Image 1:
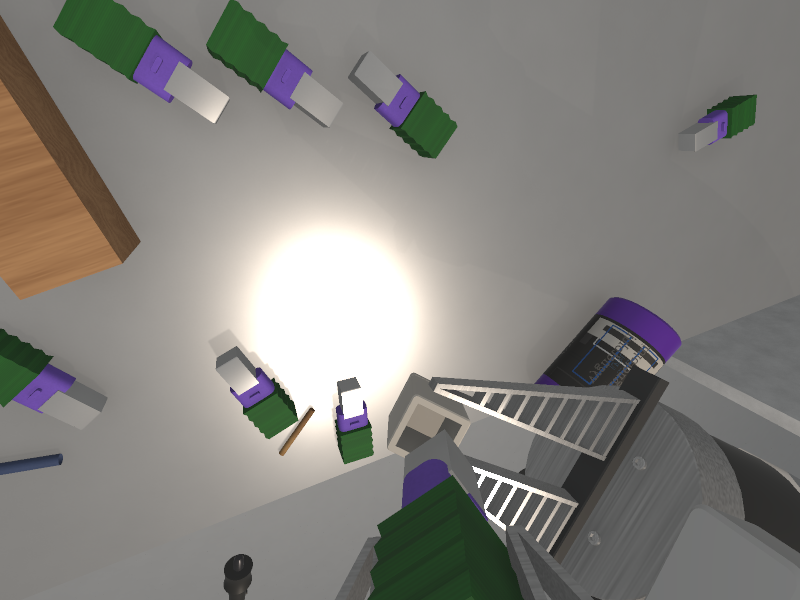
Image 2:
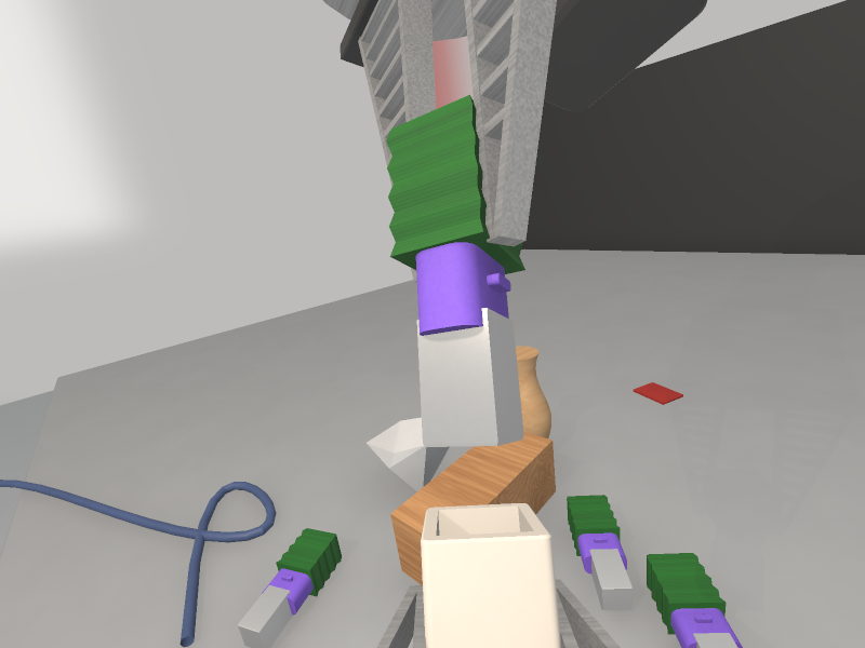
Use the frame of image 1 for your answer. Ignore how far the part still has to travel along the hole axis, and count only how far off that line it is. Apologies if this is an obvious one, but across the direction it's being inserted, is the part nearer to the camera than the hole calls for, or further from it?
further

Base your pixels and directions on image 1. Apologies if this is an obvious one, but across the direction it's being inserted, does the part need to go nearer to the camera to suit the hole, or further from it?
nearer

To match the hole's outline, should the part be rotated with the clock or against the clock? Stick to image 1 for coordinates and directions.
against

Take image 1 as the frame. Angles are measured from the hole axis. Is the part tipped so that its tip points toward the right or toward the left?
Its tip points toward the right.

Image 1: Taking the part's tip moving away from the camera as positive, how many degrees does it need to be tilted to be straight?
-1.7°

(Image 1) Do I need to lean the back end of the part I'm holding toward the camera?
No.

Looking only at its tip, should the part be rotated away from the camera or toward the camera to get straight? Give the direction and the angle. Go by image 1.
Toward the camera, 1.7°

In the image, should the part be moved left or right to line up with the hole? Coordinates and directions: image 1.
Left

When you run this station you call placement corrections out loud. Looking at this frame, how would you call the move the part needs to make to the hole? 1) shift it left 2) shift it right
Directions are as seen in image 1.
1

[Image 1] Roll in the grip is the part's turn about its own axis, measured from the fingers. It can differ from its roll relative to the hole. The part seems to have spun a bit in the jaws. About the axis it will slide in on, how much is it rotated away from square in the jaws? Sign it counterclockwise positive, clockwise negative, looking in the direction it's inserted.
31.3°

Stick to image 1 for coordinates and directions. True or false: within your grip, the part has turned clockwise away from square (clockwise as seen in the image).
False

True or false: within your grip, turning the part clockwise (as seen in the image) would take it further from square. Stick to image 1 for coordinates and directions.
False
